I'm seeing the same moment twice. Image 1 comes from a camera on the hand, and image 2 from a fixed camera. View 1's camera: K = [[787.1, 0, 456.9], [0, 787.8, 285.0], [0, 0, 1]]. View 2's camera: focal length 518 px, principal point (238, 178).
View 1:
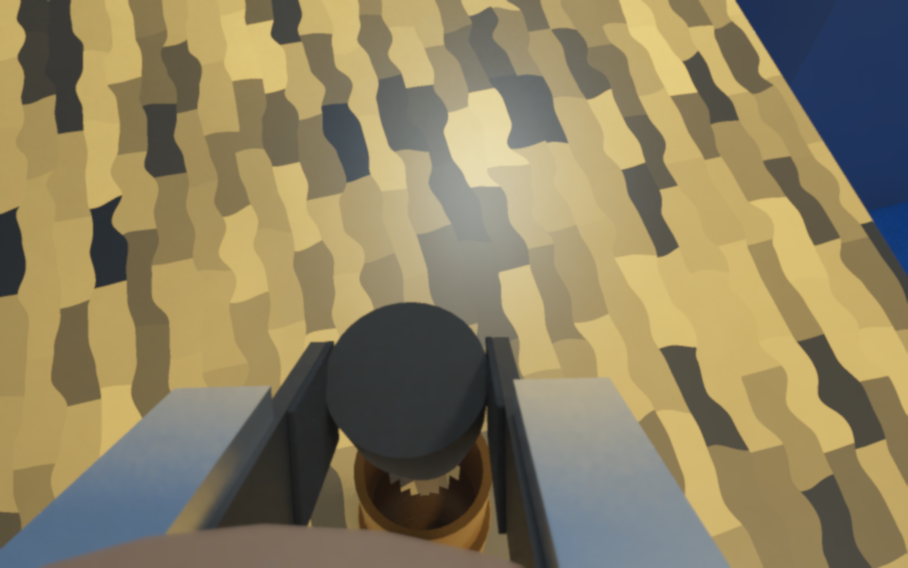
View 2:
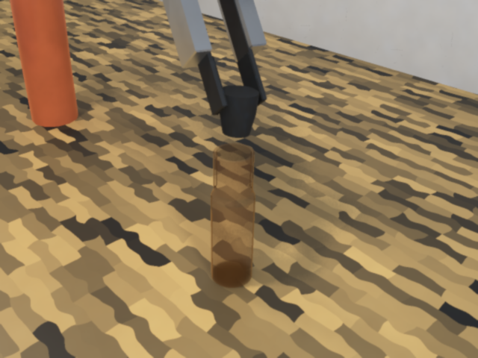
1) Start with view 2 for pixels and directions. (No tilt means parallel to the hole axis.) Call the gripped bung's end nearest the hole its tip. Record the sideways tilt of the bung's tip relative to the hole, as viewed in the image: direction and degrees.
Left, 3°
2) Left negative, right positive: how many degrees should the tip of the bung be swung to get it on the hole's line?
3°
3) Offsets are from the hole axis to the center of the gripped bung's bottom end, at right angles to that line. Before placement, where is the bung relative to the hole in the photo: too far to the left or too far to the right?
It's too far to the right.
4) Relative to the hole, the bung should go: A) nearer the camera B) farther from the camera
B
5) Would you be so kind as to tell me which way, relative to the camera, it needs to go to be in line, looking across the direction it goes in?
Away from the camera
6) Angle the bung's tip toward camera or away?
away
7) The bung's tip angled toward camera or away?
toward
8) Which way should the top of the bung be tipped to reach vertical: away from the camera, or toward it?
toward
